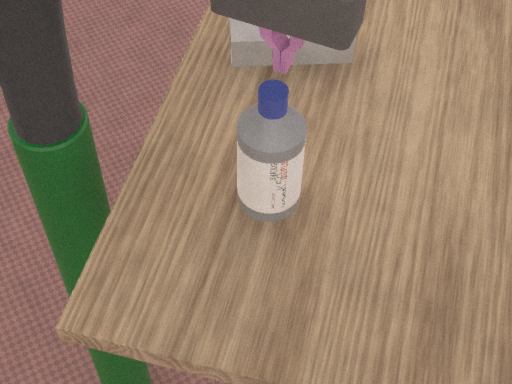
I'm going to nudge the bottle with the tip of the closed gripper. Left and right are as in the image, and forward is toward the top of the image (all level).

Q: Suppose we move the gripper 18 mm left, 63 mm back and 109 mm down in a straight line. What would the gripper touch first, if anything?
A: The bottle
